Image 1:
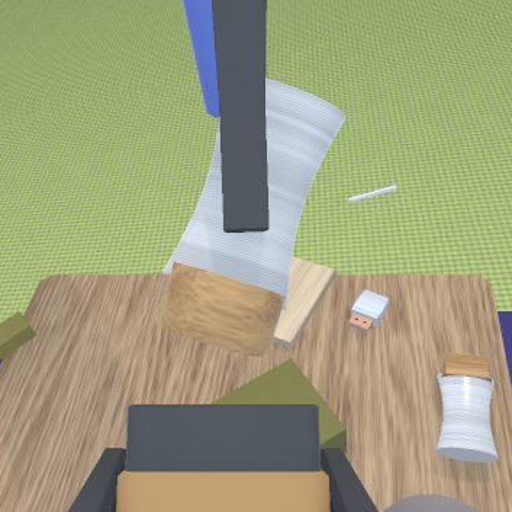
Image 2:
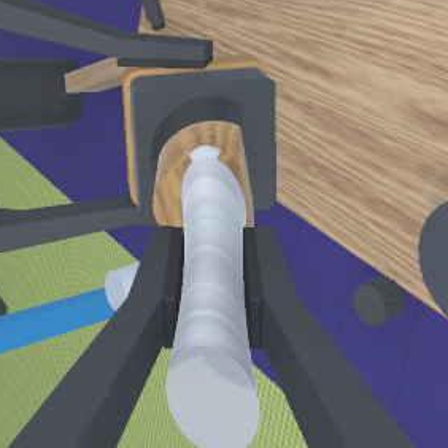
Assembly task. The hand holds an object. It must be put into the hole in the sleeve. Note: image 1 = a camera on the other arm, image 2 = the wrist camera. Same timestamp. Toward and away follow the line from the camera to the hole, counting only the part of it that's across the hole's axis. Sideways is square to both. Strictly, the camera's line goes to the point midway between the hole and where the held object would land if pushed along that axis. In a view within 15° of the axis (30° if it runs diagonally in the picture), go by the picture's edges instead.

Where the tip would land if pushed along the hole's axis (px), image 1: (210,407)
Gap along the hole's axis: 15.8 mm

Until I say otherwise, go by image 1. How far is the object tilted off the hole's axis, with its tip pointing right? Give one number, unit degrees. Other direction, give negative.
-17.0

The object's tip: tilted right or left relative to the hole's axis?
Left

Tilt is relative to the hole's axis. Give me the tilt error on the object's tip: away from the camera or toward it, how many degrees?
Away from the camera, 13.1°

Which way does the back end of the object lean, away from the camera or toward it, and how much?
Toward the camera, 13.1 degrees.

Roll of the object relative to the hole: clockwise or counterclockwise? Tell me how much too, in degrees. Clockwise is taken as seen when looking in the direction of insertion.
9.2° counterclockwise
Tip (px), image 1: (210,339)
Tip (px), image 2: (214,164)
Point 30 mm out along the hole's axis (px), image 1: (223,283)

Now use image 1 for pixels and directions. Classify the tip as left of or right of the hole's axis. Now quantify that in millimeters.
3.1 mm left
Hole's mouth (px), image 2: (208,151)
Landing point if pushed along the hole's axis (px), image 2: (202,141)
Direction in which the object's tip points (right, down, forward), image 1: [-0.29, 0.96, 0.00]
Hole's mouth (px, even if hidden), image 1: (223,408)
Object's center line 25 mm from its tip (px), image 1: (241,239)
